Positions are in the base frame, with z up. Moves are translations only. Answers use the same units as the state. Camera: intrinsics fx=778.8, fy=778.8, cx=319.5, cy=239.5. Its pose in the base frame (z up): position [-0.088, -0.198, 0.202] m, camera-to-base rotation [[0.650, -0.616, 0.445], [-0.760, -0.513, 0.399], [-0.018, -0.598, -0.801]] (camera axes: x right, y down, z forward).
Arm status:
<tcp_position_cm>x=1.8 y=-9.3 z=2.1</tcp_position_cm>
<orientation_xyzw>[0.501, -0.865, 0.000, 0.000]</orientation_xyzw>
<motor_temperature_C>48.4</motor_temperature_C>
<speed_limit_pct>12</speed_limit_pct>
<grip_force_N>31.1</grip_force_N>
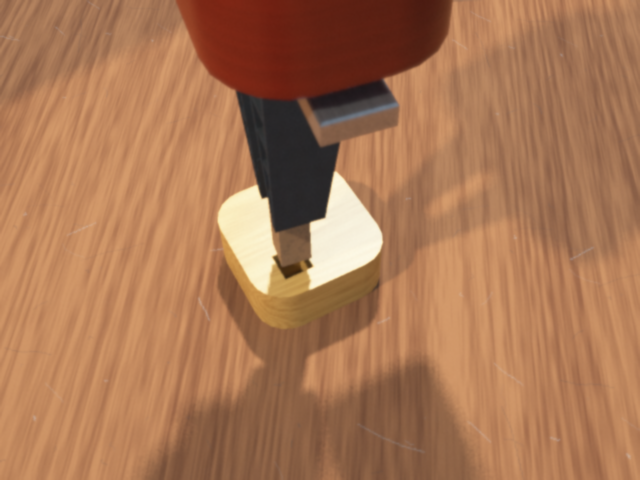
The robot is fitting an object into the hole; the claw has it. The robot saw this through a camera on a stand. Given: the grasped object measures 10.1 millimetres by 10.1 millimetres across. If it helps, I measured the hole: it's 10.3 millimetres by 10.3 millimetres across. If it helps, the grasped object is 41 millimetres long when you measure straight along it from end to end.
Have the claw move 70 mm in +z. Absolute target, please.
x=1.8 y=-9.3 z=9.1

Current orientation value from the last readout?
[0.501, -0.865, 0.000, 0.000]

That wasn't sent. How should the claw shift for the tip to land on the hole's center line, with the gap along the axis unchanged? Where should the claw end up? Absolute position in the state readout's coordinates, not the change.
x=1.8 y=-9.3 z=2.1
